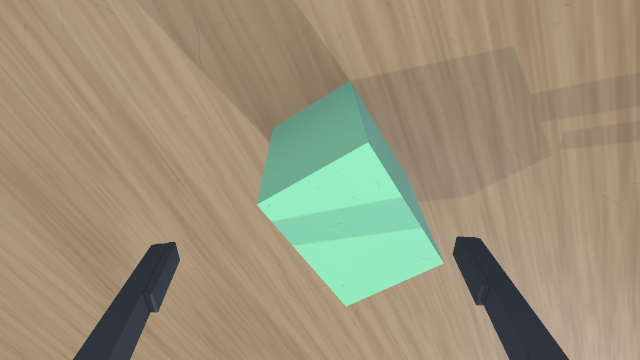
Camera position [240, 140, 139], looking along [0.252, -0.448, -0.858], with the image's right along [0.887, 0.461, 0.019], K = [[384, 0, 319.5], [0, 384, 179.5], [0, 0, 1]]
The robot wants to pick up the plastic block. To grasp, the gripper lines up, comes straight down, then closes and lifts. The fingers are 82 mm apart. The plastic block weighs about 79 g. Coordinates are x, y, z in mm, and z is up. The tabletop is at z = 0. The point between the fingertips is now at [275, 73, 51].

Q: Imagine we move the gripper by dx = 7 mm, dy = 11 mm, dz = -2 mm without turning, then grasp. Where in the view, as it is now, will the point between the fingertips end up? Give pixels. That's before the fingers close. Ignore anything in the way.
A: [354, 225]

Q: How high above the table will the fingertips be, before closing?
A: 49 mm

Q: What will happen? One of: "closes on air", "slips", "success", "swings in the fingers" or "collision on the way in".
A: success
